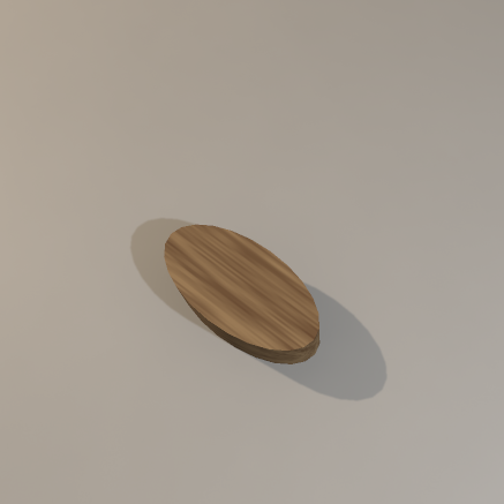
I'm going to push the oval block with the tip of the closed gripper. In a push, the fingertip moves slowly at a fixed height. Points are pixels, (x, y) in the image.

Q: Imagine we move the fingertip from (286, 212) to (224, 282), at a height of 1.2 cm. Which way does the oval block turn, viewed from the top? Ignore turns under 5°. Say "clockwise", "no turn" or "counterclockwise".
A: counterclockwise
